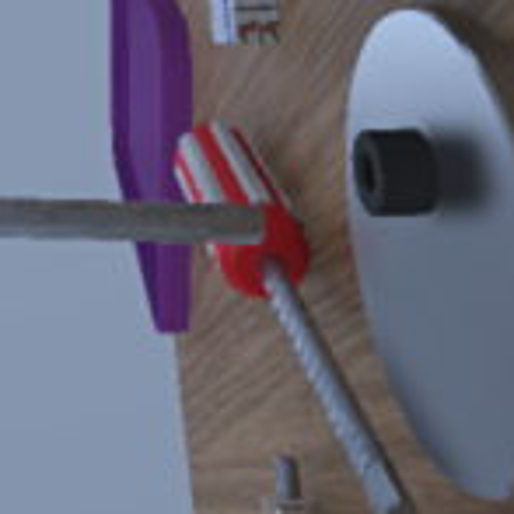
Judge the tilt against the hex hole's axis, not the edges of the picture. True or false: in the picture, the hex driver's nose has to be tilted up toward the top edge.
True
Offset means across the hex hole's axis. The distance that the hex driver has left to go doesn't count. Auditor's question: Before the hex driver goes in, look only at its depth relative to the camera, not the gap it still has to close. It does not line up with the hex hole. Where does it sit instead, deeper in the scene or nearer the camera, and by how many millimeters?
Deeper in the scene, 5 mm
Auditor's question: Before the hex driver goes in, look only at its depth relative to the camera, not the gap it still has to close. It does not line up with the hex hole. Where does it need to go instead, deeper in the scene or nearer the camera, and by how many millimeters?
Nearer the camera, 5 mm
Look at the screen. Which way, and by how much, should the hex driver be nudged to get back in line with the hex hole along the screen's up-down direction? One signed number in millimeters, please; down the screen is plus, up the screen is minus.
-8 mm
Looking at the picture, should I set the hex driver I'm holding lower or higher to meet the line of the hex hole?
higher
